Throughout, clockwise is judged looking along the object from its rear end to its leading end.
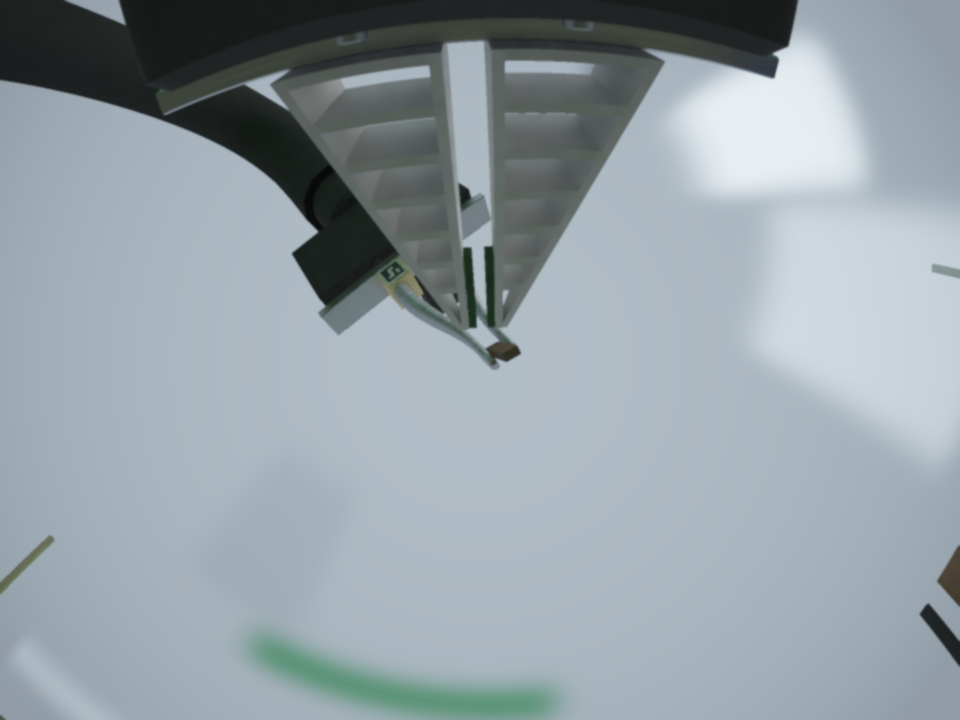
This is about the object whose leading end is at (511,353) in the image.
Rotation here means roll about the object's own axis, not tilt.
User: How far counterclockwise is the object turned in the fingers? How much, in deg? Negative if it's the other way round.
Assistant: 10
